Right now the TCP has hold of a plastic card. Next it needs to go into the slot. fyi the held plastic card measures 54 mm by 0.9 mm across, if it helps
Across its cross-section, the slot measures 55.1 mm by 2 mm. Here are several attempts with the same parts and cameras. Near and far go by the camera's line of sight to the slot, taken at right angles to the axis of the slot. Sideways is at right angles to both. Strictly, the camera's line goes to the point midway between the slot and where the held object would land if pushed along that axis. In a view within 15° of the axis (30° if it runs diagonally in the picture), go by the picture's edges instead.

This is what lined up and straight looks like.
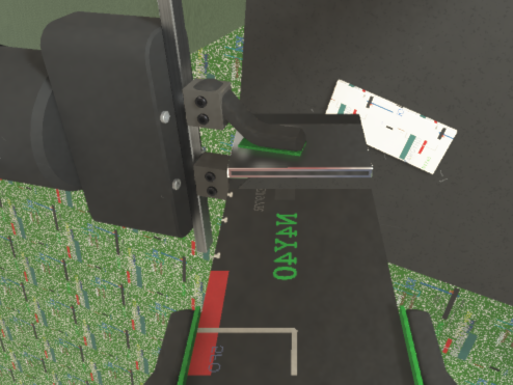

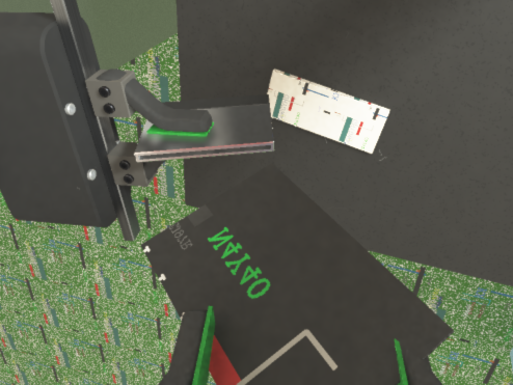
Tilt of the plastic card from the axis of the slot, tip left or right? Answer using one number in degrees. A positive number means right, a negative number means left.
-29
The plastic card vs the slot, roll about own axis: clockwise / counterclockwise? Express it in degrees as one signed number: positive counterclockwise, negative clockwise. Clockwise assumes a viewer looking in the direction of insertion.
+12
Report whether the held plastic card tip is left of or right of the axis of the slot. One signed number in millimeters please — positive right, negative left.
+4
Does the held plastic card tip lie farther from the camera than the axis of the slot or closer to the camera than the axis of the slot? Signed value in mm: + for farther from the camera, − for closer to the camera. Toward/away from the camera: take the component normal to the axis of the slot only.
-1
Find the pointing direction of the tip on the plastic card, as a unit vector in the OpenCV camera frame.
[-0.57, -0.45, 0.69]

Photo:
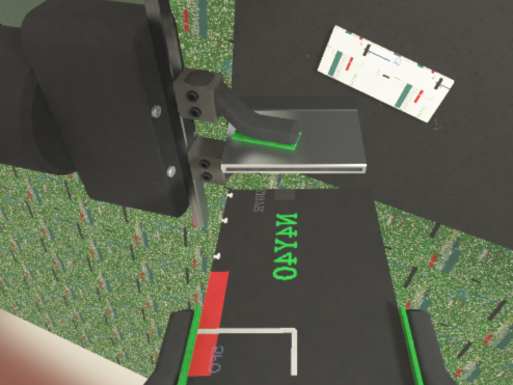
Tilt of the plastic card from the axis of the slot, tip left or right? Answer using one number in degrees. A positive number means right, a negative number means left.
0
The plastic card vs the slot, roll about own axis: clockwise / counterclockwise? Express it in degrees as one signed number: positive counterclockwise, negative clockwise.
+1
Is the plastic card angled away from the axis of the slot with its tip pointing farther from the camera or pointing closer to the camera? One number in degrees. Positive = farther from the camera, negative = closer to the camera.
+10
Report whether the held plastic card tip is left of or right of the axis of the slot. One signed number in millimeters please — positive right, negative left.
+2
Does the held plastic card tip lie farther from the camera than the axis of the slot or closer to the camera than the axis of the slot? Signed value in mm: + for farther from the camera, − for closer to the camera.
-1
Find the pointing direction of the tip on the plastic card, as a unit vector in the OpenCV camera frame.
[0.00, -0.51, 0.86]

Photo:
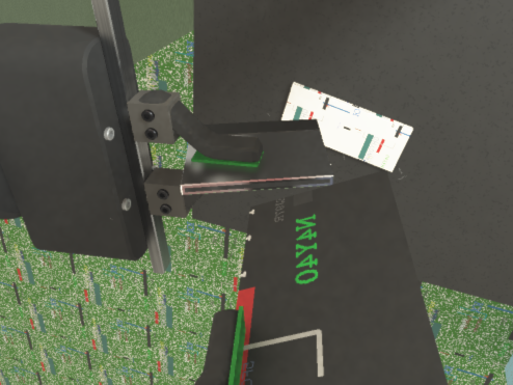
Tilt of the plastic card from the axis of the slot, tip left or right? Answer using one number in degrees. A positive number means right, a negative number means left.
+6
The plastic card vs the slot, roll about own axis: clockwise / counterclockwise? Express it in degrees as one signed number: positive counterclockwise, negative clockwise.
+19
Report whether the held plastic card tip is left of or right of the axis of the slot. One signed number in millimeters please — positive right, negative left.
+22
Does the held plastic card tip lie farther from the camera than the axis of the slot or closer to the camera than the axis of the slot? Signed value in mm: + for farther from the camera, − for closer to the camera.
+3
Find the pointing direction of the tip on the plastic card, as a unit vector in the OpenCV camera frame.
[0.00, -0.51, 0.86]

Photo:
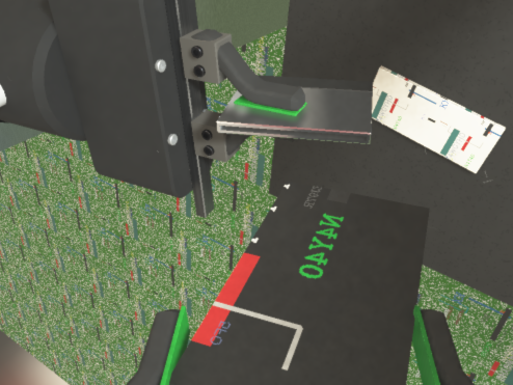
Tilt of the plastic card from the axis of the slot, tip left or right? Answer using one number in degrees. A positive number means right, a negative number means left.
+9
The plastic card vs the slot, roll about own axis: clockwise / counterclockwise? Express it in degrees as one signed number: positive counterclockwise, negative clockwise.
0
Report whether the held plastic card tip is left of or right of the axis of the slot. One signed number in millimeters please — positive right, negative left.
+28
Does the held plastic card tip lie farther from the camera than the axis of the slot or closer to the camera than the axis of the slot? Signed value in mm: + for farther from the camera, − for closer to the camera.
+17
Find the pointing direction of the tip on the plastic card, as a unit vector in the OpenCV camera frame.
[0.31, -0.48, 0.82]

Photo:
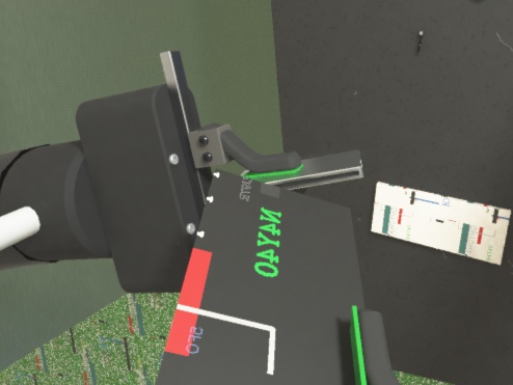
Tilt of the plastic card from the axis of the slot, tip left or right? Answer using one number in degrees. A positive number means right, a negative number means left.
-14
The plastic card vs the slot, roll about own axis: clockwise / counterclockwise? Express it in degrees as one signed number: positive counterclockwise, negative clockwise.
-33
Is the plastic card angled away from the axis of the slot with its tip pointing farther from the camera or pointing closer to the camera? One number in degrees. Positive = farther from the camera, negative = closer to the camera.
-17
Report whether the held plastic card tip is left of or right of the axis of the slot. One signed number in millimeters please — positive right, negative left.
-2
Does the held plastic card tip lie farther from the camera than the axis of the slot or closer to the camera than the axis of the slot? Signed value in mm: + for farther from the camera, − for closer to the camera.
-2
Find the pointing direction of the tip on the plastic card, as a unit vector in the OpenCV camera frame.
[0.00, -0.51, 0.86]

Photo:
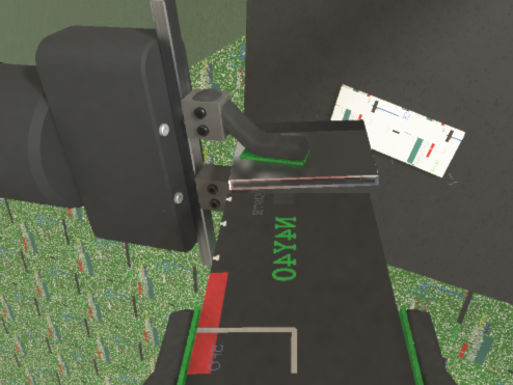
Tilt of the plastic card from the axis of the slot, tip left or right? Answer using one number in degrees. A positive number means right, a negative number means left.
0
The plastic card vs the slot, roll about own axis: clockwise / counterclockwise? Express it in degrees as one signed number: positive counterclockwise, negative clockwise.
-2
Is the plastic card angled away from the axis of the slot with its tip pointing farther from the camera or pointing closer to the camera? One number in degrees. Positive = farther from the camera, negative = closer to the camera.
+1
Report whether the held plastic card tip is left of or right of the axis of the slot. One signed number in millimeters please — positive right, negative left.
-2
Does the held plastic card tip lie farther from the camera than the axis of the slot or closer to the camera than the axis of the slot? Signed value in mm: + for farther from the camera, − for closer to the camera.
+2
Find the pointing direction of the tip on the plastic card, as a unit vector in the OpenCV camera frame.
[-0.01, -0.48, 0.88]

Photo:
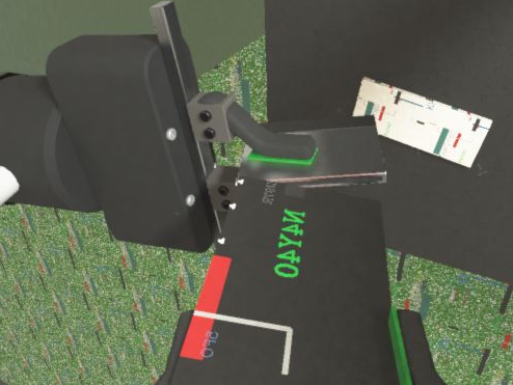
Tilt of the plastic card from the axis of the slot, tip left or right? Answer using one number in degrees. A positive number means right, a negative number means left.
+2
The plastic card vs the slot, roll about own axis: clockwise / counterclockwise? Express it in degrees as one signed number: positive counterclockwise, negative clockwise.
-15
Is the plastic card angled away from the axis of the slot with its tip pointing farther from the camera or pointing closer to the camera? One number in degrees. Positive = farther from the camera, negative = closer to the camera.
0
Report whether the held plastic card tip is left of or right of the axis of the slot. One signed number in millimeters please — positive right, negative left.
0
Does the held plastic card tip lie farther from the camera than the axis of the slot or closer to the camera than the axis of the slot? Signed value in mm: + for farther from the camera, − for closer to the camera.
0
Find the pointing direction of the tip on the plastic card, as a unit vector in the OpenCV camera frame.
[0.08, -0.51, 0.85]
